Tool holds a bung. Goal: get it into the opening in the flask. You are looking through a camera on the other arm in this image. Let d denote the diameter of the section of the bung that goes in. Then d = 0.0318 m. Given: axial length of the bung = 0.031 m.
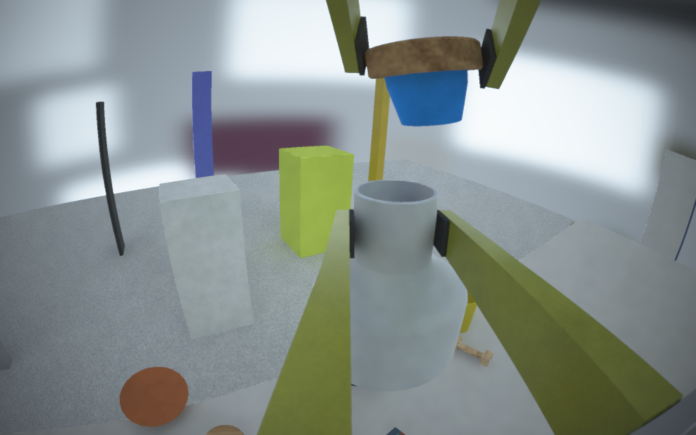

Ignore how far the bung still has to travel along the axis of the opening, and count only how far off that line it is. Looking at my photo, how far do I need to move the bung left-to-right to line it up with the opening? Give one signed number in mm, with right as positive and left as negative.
-13.1 mm

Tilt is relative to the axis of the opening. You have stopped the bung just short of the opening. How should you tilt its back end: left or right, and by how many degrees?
Right, 8°

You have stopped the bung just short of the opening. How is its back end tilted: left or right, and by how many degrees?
Left, 8°

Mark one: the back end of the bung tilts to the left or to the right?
left

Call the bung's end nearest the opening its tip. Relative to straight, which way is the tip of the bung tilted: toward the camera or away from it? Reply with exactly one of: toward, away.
away

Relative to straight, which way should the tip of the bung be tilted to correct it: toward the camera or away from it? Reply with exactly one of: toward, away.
toward

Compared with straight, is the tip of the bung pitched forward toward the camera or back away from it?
The tip is pitched back away from the camera.
